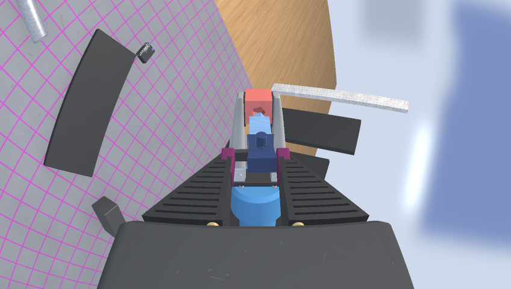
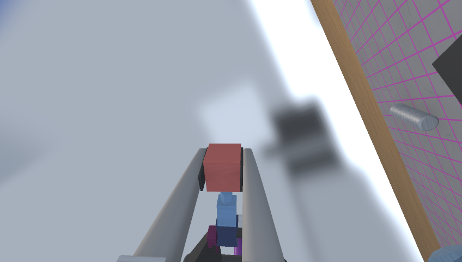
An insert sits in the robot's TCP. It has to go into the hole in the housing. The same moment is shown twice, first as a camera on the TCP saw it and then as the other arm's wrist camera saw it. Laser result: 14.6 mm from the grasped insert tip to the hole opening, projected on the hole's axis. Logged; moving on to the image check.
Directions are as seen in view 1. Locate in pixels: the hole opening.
(258, 112)
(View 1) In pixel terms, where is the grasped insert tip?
(258, 117)
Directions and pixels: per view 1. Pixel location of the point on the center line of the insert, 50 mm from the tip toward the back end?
(261, 161)
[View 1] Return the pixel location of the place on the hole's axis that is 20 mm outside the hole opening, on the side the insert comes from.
(258, 125)
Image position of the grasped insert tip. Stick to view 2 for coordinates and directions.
(226, 191)
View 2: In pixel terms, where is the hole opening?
(225, 180)
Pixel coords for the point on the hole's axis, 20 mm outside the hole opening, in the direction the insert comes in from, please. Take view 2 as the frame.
(226, 200)
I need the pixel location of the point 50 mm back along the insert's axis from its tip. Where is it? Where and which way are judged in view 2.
(227, 237)
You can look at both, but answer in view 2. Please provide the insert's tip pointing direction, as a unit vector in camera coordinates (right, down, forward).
[0.00, -0.92, -0.40]
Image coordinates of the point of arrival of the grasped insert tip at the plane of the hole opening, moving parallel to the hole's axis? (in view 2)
(225, 176)
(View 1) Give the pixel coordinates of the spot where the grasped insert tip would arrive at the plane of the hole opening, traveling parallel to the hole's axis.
(258, 108)
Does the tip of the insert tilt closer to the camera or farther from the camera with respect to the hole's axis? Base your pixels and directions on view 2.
farther
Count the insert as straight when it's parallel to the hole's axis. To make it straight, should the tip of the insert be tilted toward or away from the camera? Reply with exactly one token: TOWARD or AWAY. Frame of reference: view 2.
TOWARD
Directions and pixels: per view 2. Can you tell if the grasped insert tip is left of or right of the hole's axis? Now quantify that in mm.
right, 0.6 mm
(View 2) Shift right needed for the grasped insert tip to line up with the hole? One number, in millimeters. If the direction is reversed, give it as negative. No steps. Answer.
-0.6
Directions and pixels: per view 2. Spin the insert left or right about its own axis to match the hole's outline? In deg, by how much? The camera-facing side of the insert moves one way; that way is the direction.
0 degrees
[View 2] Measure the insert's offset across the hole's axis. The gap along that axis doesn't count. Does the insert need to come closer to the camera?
Yes.
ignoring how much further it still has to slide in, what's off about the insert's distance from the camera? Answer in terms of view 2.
it's too far
